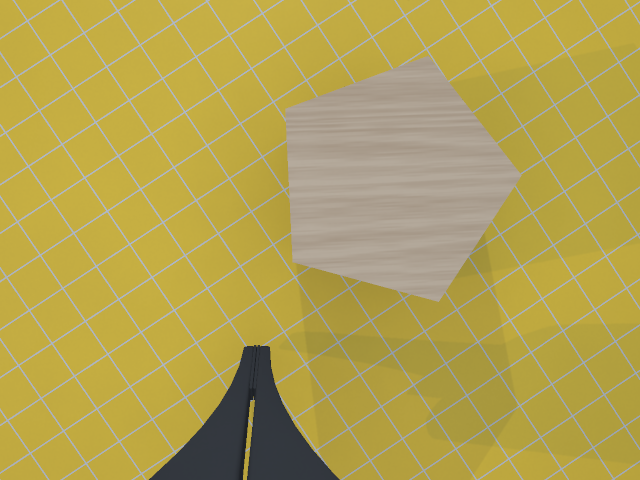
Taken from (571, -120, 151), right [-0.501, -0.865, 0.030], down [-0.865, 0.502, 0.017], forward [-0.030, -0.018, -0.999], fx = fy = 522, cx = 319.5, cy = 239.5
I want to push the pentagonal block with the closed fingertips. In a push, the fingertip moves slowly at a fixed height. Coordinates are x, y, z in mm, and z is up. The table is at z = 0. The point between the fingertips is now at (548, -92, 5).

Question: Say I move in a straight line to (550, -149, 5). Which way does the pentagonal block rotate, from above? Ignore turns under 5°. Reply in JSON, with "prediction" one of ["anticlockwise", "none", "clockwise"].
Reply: {"prediction": "anticlockwise"}

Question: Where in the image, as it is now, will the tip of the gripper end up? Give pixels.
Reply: (431, 243)

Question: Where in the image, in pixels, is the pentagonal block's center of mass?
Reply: (383, 187)

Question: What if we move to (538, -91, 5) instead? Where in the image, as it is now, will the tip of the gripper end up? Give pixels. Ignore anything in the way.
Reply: (275, 384)
